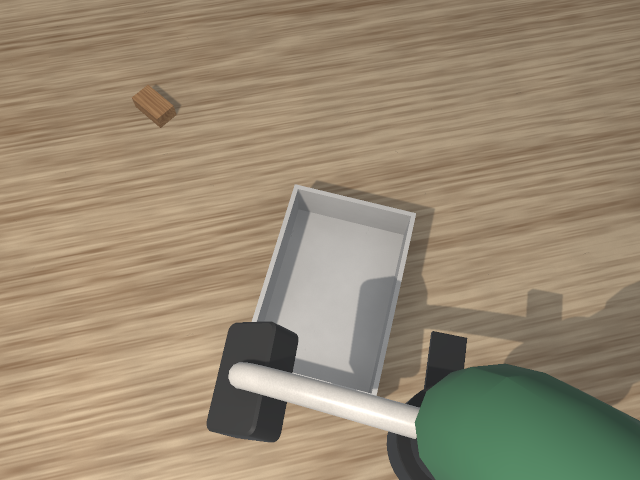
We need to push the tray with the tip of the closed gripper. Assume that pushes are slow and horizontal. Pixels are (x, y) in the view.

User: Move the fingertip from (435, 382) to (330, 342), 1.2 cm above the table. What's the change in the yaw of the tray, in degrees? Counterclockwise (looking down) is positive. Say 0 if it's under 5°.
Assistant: -18
